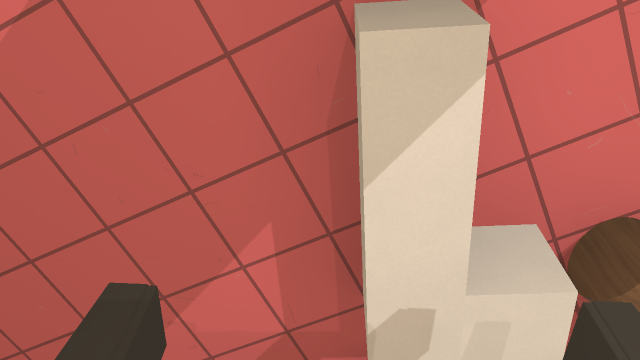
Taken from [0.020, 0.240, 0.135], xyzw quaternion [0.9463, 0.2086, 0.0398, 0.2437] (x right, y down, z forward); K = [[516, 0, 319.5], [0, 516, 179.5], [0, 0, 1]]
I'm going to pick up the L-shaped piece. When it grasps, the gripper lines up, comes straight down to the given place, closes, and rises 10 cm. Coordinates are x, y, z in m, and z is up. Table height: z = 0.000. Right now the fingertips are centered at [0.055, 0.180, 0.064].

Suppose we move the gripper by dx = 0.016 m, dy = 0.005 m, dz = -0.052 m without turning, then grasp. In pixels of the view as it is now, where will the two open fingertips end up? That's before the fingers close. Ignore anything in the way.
[279, 187] and [555, 197]

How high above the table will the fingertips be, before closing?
0.011 m

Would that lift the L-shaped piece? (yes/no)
yes

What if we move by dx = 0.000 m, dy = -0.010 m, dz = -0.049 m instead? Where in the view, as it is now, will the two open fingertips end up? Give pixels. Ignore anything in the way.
[204, 215] and [477, 226]

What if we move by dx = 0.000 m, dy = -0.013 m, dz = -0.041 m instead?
[193, 241] and [478, 251]

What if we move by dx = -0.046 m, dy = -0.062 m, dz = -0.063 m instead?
[33, 261] and [262, 270]

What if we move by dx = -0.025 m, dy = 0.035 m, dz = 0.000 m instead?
[66, 99] and [582, 117]
